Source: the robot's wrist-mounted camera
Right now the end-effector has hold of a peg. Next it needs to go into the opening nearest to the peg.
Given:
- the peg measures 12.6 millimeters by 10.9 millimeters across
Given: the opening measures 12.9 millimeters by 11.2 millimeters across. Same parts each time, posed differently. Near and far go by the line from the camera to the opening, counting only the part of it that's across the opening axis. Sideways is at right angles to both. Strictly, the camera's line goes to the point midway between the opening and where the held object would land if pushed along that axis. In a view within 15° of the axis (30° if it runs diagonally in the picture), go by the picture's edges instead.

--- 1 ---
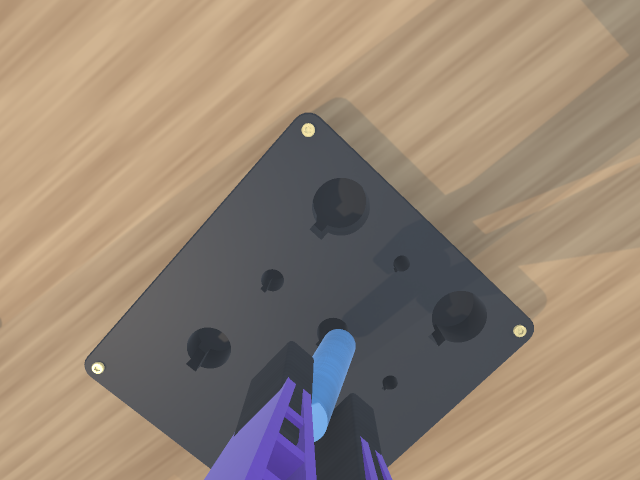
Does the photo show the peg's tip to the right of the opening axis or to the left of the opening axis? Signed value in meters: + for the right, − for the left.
0.002
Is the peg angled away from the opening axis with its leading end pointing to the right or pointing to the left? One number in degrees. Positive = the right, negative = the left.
9.9
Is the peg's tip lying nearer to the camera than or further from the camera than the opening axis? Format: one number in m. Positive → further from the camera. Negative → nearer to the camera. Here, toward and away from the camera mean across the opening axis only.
0.000
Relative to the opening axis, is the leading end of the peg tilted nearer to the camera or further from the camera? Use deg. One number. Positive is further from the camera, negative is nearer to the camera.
6.7
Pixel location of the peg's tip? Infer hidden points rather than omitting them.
(339,345)
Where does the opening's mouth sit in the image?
(332,332)
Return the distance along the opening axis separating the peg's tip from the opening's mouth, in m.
0.012

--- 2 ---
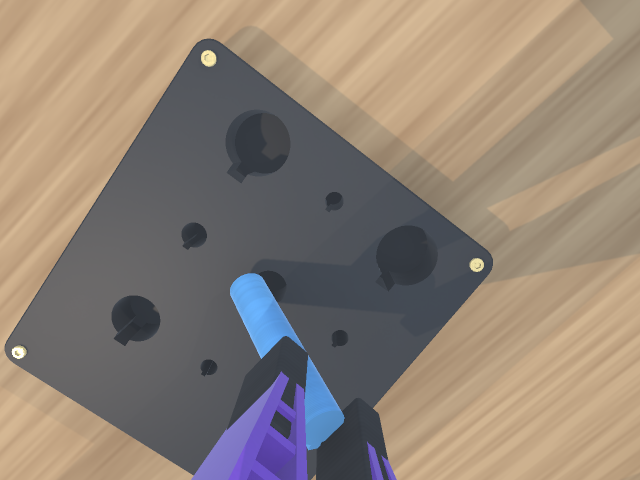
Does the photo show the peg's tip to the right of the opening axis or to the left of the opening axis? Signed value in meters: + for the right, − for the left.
-0.006
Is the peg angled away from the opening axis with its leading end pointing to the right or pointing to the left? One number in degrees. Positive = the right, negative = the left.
-33.1
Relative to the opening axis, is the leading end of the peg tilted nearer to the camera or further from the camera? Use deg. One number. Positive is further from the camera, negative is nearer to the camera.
-9.5
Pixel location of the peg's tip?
(247,288)
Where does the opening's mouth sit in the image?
(268,287)
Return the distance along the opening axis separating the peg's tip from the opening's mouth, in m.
0.006

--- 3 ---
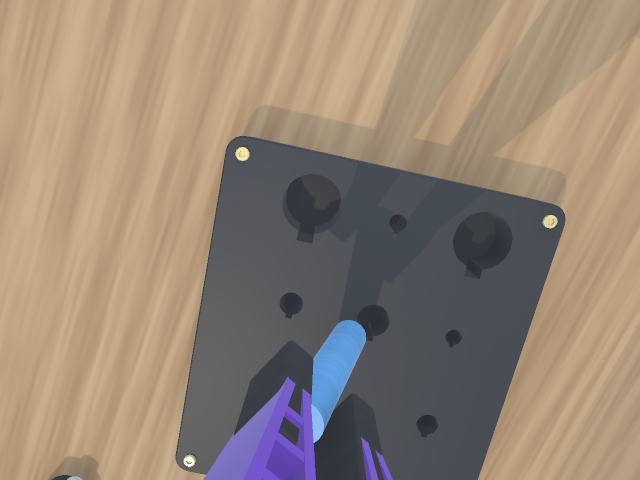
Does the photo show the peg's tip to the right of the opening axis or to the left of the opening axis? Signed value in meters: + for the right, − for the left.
-0.009
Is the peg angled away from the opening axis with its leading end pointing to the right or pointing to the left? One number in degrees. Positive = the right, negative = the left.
14.3
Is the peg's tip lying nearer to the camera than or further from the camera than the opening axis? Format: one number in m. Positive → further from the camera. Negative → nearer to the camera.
0.001
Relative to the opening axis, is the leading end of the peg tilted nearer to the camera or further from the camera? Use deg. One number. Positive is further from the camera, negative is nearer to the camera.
4.6
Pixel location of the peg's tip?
(349,336)
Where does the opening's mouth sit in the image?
(373,320)
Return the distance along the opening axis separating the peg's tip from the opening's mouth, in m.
0.007

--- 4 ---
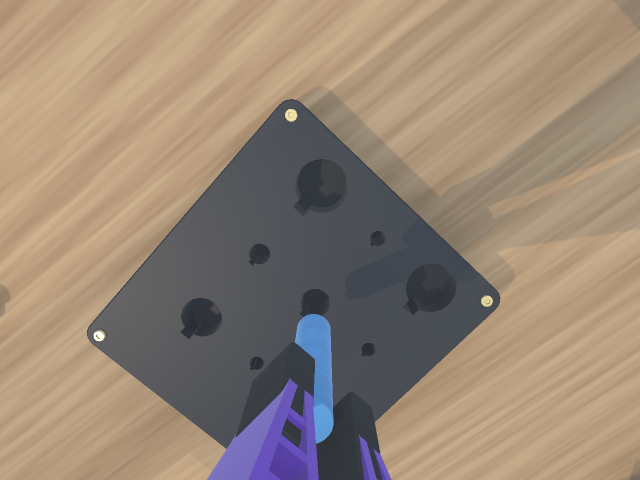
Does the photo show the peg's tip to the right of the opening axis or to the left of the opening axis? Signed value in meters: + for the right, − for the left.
0.000
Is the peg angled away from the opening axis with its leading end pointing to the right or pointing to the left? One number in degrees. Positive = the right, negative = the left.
0.0
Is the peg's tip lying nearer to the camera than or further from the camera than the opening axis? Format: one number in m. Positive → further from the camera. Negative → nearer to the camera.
0.000
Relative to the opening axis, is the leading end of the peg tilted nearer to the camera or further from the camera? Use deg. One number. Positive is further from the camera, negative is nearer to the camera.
0.0
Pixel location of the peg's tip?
(313,329)
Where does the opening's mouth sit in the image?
(315,302)
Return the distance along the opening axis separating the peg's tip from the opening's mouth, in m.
0.027

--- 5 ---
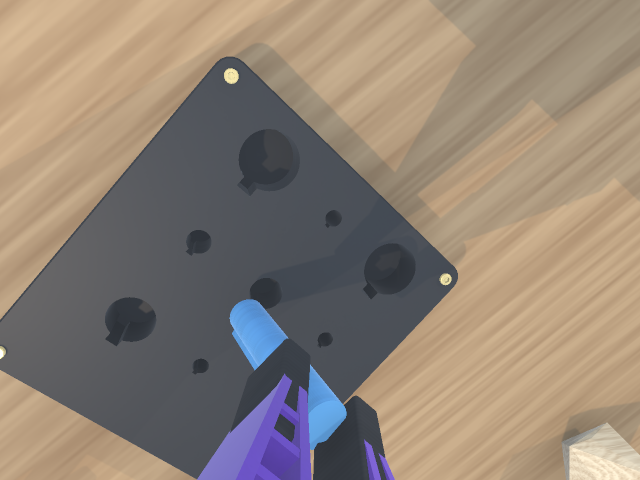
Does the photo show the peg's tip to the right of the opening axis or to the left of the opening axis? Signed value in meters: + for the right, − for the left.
-0.007
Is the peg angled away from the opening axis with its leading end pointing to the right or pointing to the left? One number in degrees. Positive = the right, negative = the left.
-15.0
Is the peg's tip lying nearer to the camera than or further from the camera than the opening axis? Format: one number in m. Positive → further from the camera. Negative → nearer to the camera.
0.001
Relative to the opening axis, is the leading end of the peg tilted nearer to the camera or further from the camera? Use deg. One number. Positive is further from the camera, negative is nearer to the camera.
-7.1
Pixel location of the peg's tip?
(246,315)
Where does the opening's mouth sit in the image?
(265,293)
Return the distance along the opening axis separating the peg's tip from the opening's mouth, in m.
0.013

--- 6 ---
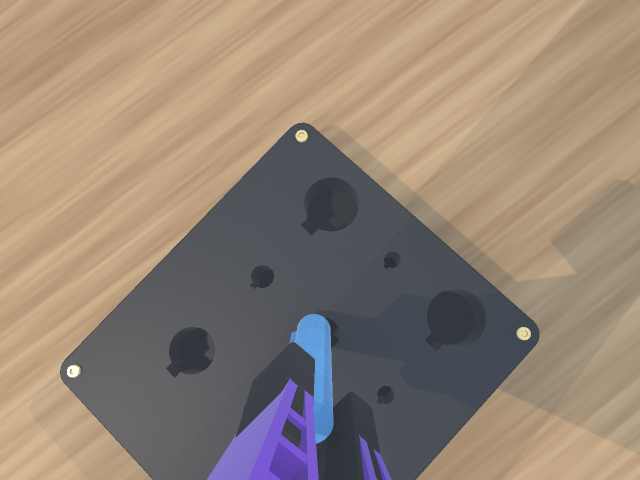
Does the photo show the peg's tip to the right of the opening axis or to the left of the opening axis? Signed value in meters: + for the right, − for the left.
-0.003
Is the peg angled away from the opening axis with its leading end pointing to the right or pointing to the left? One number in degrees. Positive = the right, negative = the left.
-2.6
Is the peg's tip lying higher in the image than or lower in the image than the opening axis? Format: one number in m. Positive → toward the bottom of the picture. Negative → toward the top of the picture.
-0.001
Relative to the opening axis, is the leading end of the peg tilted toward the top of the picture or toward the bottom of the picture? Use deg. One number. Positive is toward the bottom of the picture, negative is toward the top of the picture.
-21.2
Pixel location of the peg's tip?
(313,329)
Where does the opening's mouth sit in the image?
(322,334)
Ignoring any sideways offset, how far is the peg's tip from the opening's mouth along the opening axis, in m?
Unclear from nearly end-on: roughly 0.000 to 0.013 m. A look from the side would help.

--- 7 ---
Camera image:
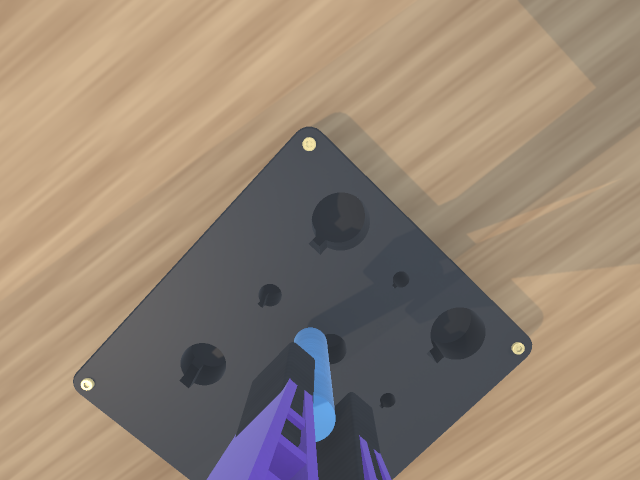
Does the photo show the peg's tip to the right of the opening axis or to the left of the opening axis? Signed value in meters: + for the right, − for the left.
-0.007
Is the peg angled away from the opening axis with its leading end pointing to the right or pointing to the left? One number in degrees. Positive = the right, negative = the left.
-0.4
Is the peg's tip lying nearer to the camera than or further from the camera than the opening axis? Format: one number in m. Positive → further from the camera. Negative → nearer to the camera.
-0.005
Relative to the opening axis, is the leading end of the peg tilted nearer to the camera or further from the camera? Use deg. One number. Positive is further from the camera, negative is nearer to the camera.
4.5
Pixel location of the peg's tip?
(310,343)
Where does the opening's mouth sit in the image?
(330,349)
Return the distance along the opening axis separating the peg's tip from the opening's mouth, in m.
0.007

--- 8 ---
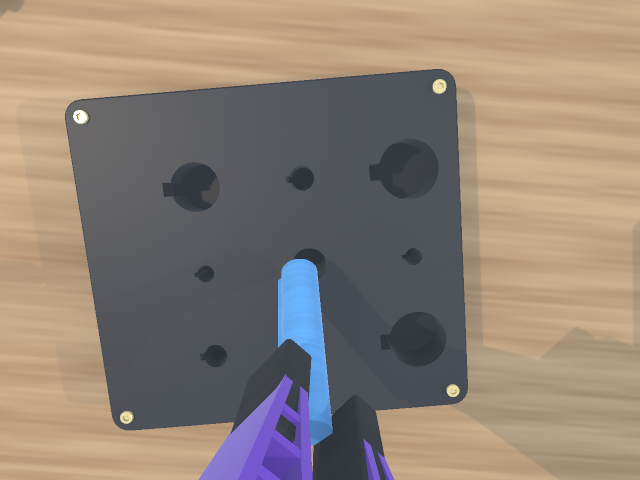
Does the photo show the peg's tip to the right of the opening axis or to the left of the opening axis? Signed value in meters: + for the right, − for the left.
-0.003
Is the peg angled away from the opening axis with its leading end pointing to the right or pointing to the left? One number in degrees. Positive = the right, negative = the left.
-3.8
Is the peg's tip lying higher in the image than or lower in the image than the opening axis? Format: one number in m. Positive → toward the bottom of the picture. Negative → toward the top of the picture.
0.000
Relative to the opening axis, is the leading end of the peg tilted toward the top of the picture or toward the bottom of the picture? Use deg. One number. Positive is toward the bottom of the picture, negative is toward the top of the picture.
-32.6
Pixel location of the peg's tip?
(299,272)
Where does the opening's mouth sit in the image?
(309,265)
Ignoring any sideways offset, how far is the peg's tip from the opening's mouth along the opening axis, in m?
Unclear from nearly end-on: roughly 0.003 to 0.019 m. A look from the side would help.
